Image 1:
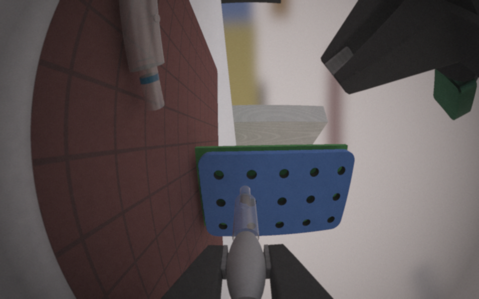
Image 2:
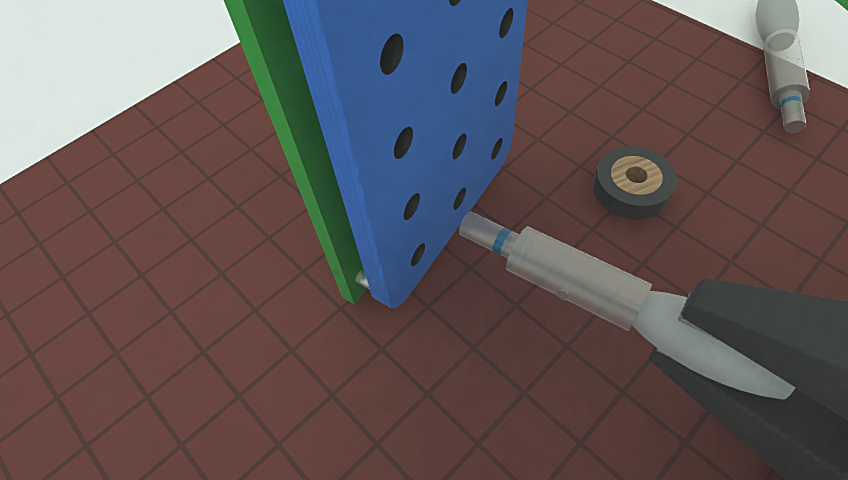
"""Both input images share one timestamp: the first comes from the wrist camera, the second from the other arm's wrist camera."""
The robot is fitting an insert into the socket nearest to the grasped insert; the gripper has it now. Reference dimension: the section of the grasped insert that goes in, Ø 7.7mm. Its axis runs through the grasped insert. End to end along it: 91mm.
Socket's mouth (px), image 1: [251, 174]

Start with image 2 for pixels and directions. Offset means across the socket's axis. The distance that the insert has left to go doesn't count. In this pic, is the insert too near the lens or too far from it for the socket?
Too far

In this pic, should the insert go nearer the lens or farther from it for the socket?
Nearer
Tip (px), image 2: [465, 222]
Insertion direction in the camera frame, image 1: [0.02, -0.28, 0.96]
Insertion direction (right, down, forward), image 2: [-0.84, -0.43, 0.34]
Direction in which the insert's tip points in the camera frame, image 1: [0.02, -0.28, 0.96]
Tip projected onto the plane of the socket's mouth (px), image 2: [424, 203]
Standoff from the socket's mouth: 14 mm
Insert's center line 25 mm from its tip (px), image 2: [541, 260]
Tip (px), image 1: [245, 189]
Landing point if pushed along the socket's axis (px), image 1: [244, 181]

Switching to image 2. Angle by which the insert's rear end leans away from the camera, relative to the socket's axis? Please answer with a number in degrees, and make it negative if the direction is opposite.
0
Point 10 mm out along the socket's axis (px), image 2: [440, 221]
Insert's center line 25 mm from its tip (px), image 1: [245, 208]
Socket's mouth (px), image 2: [411, 206]
